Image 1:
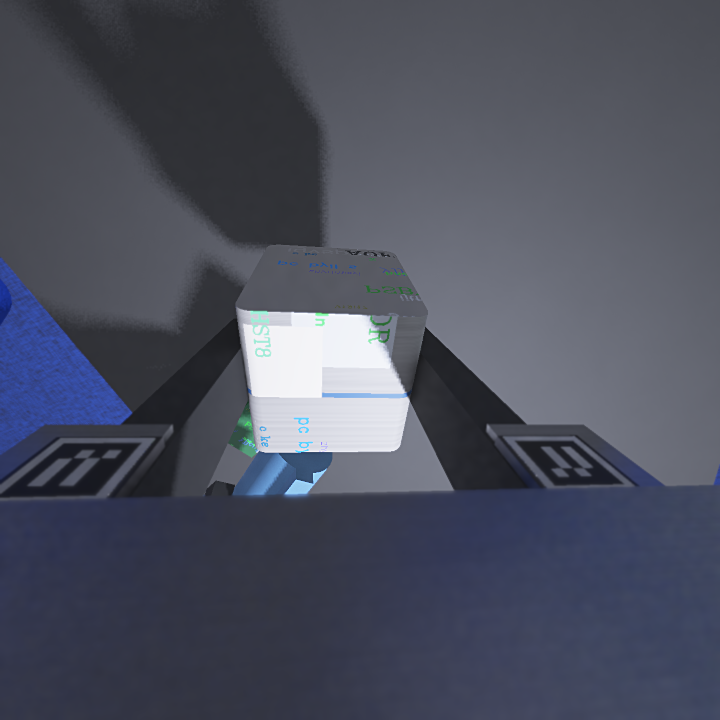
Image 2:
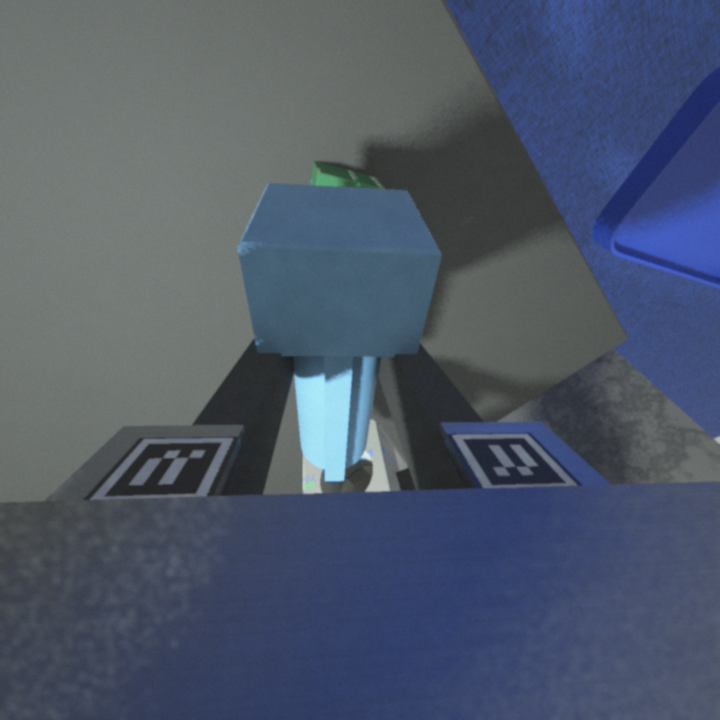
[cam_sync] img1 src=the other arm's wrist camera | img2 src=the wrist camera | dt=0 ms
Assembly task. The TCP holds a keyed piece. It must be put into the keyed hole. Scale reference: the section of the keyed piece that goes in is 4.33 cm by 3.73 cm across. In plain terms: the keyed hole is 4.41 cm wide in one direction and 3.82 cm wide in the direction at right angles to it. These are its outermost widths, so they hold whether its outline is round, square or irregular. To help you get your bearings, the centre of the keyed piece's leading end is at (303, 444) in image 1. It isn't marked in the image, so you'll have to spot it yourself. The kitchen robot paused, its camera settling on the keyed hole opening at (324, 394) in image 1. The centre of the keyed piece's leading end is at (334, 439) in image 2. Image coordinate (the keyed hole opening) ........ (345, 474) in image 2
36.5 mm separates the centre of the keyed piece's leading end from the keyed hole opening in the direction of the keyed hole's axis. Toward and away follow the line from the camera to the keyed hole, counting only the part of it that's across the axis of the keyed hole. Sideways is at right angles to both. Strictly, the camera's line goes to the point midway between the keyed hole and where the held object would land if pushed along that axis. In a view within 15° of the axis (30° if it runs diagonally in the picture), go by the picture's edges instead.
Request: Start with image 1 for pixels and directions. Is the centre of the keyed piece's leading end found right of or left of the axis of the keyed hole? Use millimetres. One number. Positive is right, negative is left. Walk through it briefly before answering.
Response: Leading end at (303, 444), keyed hole at (324, 394)
Gap along the axis ≈ 36.5 mm
Pushed straight in, it lands at (302, 393)
Its miss has a component of 21.7 px left
Scale that way ≈ 2.03 px/mm
Offset = 21.7 / 2.03 = 10.7 mm
Answer: -10.7
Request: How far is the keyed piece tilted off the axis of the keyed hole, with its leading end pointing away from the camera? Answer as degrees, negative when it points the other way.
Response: +1
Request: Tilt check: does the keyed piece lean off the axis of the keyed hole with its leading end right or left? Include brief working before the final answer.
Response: Leading end at (303, 444)
30 mm back along its center line: (279, 476)
If it were straight, that would be at (304, 478)
The difference has a component of 24.4 px left
At about 1.7 px/mm, that's 24.4 / 1.7 = 14.4 mm
Its tail end leans asin(14.4 / 30) = 29° that way, so its leading end points right
Answer: Right
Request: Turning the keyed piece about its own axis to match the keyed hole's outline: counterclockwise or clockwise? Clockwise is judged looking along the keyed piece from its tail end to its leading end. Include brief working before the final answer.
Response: Across its leading end, its midline runs from (272, 434) to (332, 452)
Matched to the keyed hole, that would run from (273, 432) to (332, 454)
So it's rolled about 5° clockwise
Answer: Counterclockwise
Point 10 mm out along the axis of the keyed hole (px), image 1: (324, 409)
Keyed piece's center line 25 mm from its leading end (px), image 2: (334, 412)
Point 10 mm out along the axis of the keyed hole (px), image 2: (338, 467)
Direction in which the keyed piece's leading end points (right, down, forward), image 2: [-0.07, 0.73, 0.68]
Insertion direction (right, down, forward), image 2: [0.42, 0.64, 0.64]
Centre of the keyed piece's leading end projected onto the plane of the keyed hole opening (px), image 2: (360, 467)
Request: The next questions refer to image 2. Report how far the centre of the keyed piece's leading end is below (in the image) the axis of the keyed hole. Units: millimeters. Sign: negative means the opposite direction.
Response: -9.3
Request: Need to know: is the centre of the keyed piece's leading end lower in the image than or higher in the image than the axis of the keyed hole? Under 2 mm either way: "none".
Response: Higher
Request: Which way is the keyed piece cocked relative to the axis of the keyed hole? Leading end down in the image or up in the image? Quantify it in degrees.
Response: 23° down
